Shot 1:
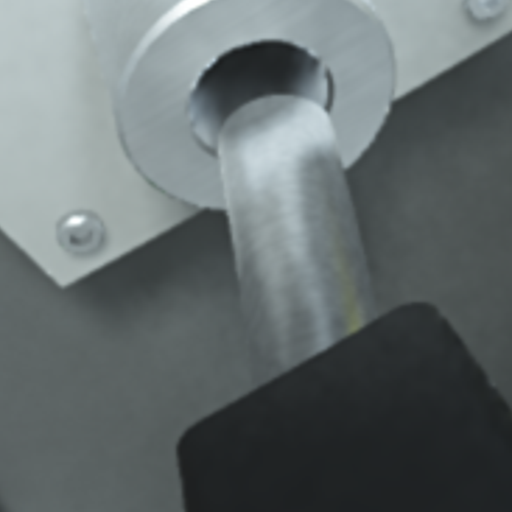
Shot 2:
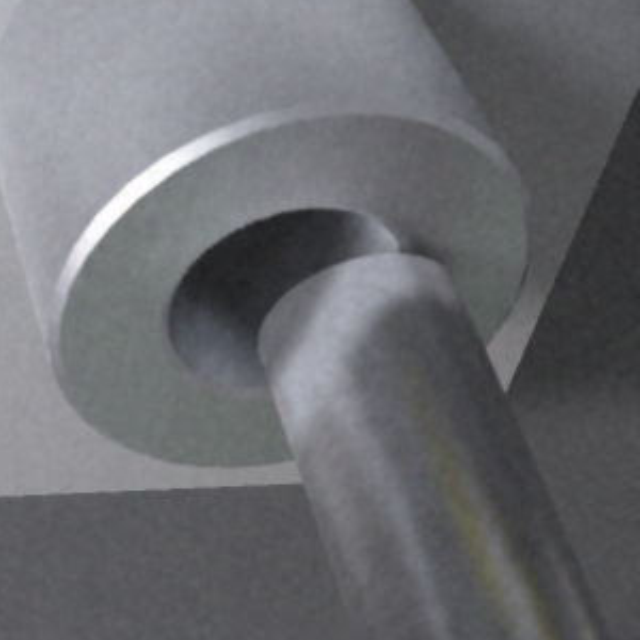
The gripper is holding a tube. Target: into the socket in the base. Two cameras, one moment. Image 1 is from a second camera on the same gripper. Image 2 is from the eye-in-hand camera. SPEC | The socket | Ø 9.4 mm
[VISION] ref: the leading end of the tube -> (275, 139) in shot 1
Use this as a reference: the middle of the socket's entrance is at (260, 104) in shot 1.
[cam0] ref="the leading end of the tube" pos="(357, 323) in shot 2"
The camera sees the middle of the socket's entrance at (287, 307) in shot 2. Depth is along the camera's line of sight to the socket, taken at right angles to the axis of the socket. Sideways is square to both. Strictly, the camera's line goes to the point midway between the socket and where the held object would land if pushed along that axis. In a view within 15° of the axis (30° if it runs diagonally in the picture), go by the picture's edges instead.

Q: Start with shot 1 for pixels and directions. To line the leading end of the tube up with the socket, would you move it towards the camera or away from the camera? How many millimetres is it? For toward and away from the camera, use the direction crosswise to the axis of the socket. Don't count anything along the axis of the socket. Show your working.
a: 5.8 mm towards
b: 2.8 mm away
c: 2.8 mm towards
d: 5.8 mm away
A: Shot 1: tip at (275, 139), socket at (260, 104)
Shot 2: tip at (357, 323), socket at (287, 307)
Let g be the gap along the axis, d the offset away from shot 1's camera, and s the offset to the right in shot 1
s ≈ 0.1 mm
In shot 1 it looks 2.5 mm out along the axis: 0.66 g + 0.75 d = 2.5
In shot 2 it looks 2.2 mm across the axis (right is positive): 0.77 d + 0.64 s = 2.2
Solving: g = 0.6 mm, d = 2.8 mm
Final answer: c

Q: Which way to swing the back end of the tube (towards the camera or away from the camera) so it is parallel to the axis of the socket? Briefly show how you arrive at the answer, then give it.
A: Tip at (275, 139)
10 mm back along its center line: (299, 257)
If it were straight, that would be at (316, 248)
The difference has a component of 3.8 px away from the camera
At about 11.26 px/mm, that's 3.8 / 11.26 = 0.3 mm
Its back end leans asin(0.3 / 10) = 2° that way, so its tip points towards the camera
Final answer: towards

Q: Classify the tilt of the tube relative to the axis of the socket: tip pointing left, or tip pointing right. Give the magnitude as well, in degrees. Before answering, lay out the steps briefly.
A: Tip at (275, 139)
10 mm back along its center line: (299, 257)
If it were straight, that would be at (316, 248)
The difference has a component of 18.6 px left
At about 16.5 px/mm, that's 18.6 / 16.5 = 1.1 mm
Its back end leans asin(1.1 / 10) = 6° that way, so its tip points right
Final answer: 6° right
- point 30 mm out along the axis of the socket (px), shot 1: (396, 503)
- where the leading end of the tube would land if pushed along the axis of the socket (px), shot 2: (352, 313)
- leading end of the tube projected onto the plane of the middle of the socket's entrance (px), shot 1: (273, 133)

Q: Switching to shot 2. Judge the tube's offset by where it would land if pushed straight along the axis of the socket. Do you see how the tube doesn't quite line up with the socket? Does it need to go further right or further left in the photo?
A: It needs to go further left.

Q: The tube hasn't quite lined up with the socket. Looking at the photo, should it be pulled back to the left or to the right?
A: It should be pulled back to the left.
